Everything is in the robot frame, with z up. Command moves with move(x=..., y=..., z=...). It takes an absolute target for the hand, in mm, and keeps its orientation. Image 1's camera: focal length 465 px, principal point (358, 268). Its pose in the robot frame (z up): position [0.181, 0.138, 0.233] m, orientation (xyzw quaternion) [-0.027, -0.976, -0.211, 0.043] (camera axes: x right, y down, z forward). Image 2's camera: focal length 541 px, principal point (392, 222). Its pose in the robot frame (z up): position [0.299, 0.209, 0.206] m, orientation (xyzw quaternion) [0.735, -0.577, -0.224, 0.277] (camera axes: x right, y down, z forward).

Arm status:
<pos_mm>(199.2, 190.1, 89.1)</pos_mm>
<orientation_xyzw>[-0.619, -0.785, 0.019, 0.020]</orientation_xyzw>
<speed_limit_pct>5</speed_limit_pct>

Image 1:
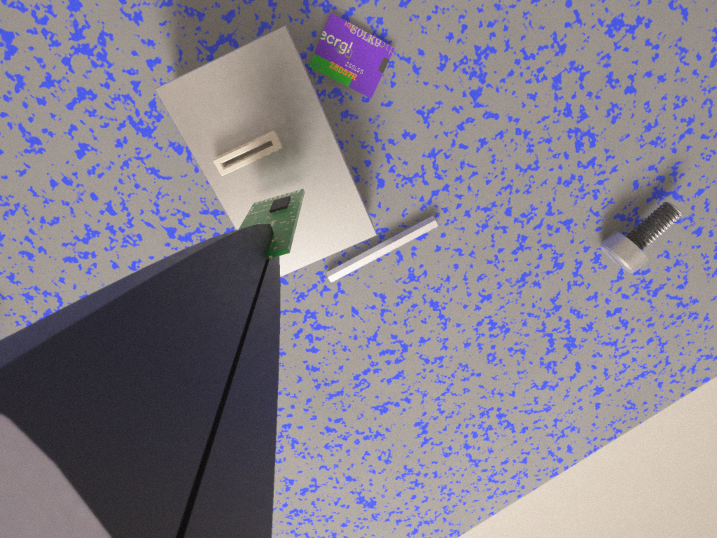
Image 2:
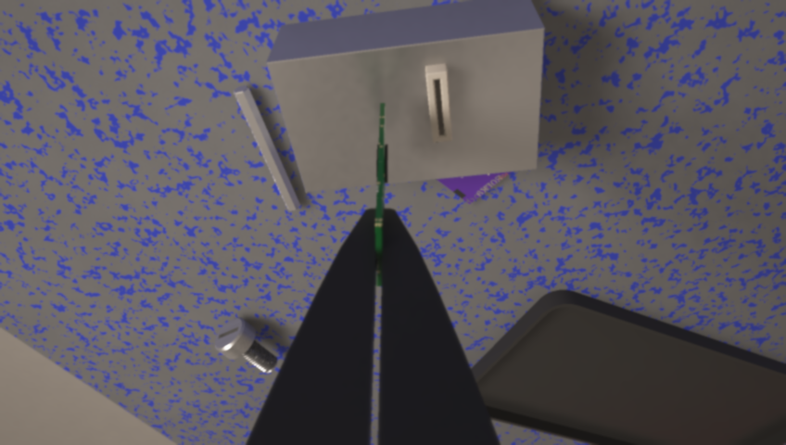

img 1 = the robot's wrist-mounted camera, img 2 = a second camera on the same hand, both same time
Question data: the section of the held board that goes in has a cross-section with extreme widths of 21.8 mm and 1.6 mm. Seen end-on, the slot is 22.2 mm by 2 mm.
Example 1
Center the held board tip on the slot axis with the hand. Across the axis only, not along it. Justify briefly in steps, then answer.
Now at (199.2, 190.1, 89.1)
Move by (11.3, -17.6, 0.0)
x: 199.2 + 11.3 = 210.5
y: 190.1 - 17.6 = 172.5
z: 89.1 + 0.0 = 89.1
Answer: move(x=210.5, y=172.5, z=89.1)

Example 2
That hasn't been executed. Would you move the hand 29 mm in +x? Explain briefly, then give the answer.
Now at (199.2, 190.1, 89.1)
Move by (29.0, 0.0, 0.0)
x: 199.2 + 29.0 = 228.2
y: 190.1 + 0.0 = 190.1
z: 89.1 + 0.0 = 89.1
Answer: move(x=228.2, y=190.1, z=89.1)

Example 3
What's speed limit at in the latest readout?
5%
